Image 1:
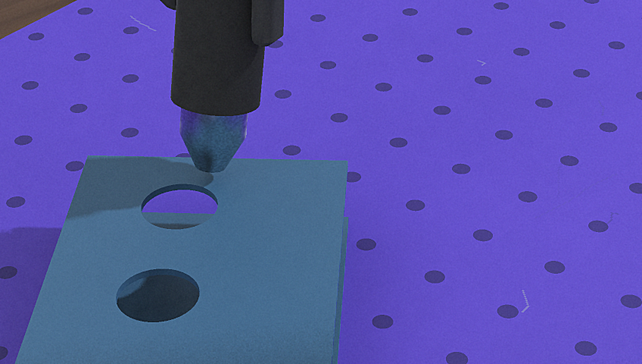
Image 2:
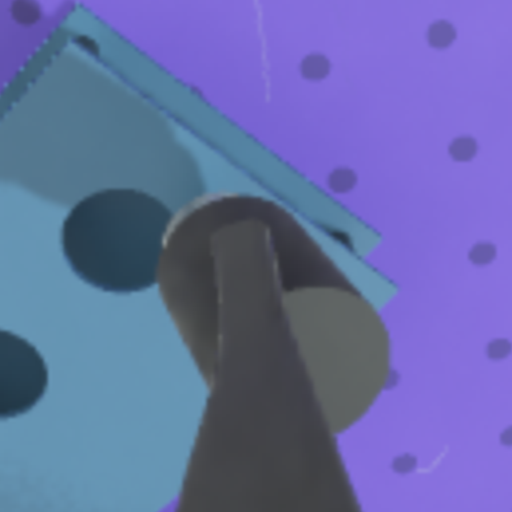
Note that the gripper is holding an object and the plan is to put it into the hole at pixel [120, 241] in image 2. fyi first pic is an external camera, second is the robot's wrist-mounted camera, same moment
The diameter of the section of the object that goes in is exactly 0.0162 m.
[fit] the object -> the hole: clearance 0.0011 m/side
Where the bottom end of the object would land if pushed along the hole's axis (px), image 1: [211, 178]
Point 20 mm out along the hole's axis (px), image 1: [172, 136]
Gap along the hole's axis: 3.4 mm
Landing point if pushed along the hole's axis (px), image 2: [202, 212]
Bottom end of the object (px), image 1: [210, 166]
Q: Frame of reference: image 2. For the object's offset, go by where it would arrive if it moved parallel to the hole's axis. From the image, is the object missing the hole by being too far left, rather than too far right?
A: No
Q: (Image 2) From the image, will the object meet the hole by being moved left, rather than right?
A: Yes
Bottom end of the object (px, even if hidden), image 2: [203, 222]
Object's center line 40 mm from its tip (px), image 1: [222, 9]
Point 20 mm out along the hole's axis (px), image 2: [116, 308]
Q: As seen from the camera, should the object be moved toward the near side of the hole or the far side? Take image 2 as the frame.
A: far
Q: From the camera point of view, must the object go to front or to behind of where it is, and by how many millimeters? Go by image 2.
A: To behind, 5.3 mm
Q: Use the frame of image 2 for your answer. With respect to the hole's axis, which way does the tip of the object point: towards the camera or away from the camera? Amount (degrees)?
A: Away, 5 degrees
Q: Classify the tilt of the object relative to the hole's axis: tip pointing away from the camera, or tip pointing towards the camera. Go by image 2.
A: Away
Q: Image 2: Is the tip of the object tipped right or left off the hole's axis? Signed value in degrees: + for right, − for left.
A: -12
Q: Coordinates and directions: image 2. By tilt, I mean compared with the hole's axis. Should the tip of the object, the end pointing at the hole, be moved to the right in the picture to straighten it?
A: Yes
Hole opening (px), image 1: [179, 206]
